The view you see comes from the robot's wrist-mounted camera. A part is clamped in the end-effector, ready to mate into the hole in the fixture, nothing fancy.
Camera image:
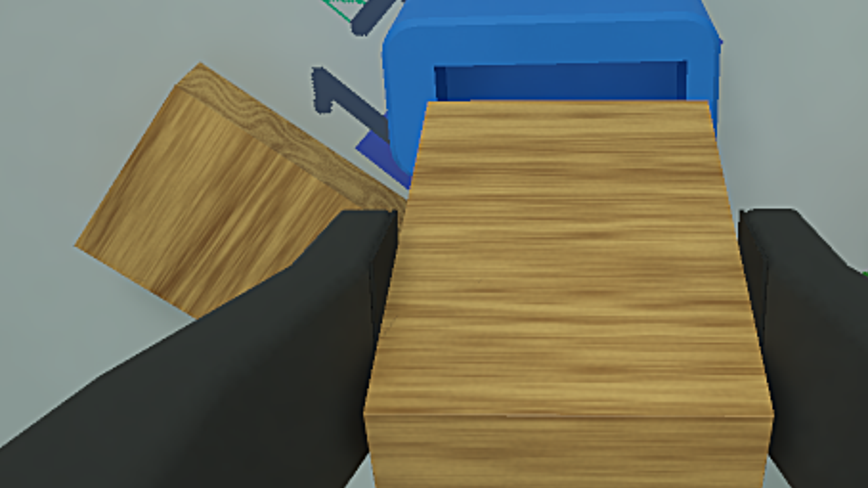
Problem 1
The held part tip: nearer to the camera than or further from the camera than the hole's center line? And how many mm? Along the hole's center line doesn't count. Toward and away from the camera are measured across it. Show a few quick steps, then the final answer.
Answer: Tip at x=567, y=143, hole at x=561, y=109
Gap along the axis ≈ 23.0 mm
Pushed straight in, it lands at x=567, y=97
Its miss has a component of 12.1 px nearer to the camera
Scale that way ≈ 5.28 px/mm
Offset = 12.1 / 5.28 = 2.3 mm
So: Nearer, 2.3 mm
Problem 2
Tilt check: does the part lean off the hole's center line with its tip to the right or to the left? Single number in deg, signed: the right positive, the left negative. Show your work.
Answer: Tip at x=567, y=143
50 mm back along its center line: x=567, y=364
If it were straight, that would be at x=568, y=295
The difference has a component of 0.6 px to the left
At about 8.36 px/mm, that's 0.6 / 8.36 = 0.1 mm
Its back end leans asin(0.1 / 50) = 0° that way
So: 0
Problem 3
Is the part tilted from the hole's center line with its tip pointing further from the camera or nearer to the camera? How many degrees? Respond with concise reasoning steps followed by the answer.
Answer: If it were straight, the part would be seen about 21° from end-on
It's seen about 33° from end-on
Its back end leans 33 - 21 = 12° further from the camera, so its tip points nearer to the camera
So: Nearer, 12 deg
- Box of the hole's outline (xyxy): [434, 60, 687, 155]
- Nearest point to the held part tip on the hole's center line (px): x=560, y=156
